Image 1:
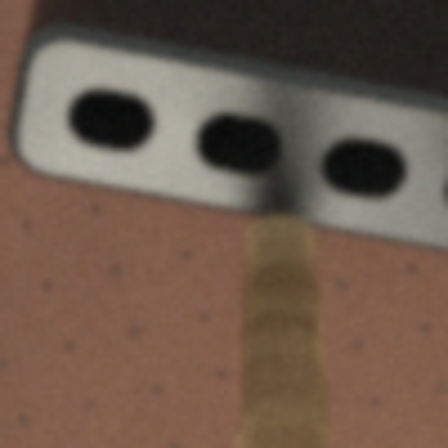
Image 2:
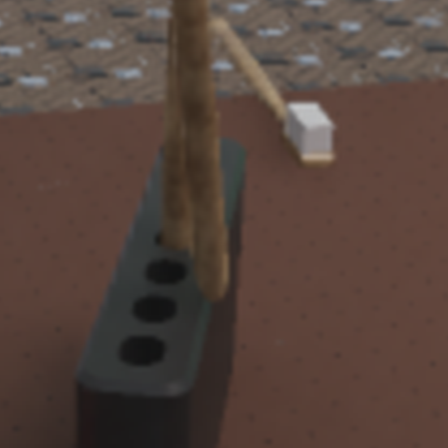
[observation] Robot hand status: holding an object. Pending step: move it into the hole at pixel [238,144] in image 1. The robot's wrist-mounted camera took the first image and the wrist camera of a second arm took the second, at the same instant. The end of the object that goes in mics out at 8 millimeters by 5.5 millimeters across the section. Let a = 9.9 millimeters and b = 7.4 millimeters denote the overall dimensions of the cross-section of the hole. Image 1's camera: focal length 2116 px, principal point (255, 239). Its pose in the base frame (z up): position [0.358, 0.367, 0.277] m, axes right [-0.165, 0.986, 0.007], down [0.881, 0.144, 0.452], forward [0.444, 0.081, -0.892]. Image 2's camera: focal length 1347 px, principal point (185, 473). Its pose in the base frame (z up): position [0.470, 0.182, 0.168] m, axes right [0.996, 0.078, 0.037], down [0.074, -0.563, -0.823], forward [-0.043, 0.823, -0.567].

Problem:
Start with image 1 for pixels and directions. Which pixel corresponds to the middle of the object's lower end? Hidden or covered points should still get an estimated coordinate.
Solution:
(279, 229)
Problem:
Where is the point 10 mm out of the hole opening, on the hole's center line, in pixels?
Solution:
(238, 183)
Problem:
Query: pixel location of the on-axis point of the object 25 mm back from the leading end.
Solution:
(281, 310)
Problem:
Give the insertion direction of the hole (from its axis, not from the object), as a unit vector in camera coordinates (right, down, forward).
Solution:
[-0.01, -0.45, 0.89]
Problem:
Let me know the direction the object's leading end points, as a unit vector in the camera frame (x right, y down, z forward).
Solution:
[0.00, -0.34, 0.94]
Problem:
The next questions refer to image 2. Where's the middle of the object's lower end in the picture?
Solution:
(213, 294)
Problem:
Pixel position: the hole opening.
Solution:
(154, 309)
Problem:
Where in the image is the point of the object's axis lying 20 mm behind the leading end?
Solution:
(204, 184)
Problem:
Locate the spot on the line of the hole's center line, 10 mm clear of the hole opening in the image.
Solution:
(156, 254)
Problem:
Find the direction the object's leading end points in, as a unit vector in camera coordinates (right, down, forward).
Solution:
[0.09, 0.81, 0.58]
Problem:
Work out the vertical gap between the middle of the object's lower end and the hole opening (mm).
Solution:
0
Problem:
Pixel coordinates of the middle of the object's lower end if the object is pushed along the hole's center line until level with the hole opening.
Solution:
(213, 296)
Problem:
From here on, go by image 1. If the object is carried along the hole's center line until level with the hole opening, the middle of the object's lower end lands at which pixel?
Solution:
(279, 227)
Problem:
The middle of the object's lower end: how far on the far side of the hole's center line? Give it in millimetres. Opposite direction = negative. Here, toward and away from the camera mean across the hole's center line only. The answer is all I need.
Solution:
10
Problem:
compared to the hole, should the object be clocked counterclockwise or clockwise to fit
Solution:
clockwise
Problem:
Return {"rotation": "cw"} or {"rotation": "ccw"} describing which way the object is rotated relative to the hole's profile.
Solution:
{"rotation": "ccw"}
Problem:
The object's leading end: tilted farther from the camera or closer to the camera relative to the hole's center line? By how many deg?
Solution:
7.1 degrees farther
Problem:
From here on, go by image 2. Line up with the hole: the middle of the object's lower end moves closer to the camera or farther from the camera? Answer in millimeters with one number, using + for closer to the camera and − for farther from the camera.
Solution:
6
